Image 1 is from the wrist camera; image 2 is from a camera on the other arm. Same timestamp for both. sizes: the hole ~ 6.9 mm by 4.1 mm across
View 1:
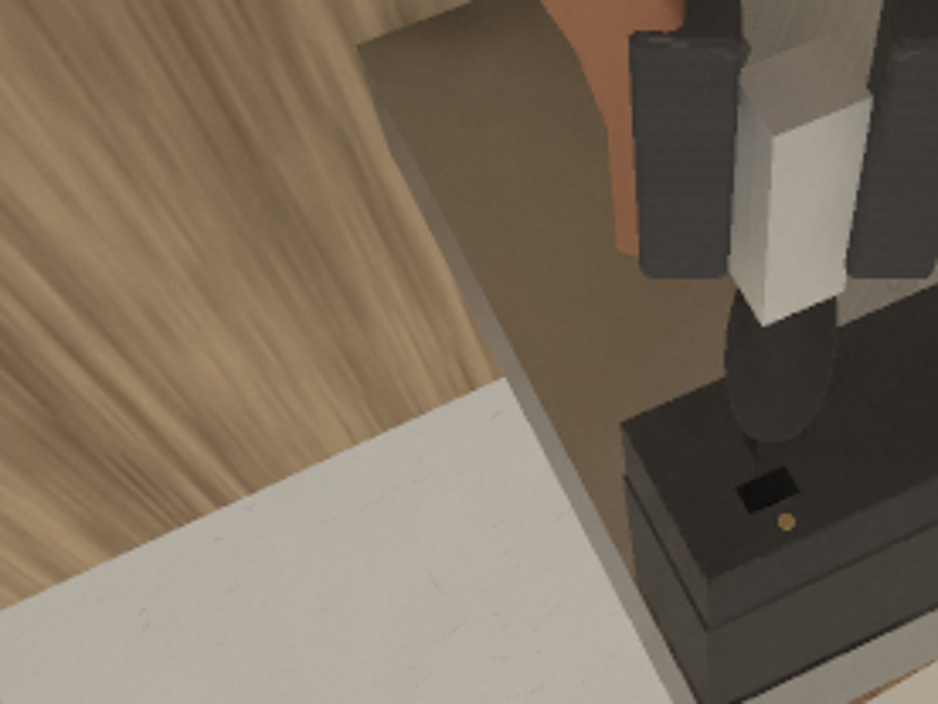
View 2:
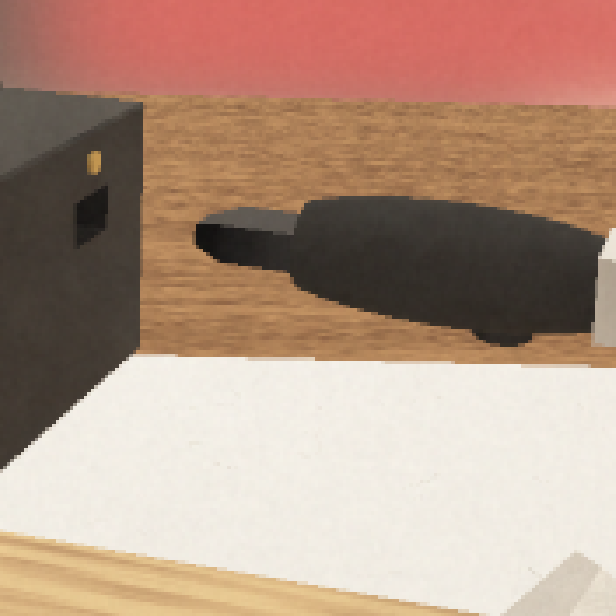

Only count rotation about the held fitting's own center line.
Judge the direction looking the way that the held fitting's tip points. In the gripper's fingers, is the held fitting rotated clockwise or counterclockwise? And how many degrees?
counterclockwise, 26°

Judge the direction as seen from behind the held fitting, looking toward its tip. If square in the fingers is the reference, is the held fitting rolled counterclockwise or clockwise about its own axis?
counterclockwise

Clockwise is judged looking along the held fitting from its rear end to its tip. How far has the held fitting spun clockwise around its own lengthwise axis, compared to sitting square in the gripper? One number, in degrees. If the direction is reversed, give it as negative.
-26

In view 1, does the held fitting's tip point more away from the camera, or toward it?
away
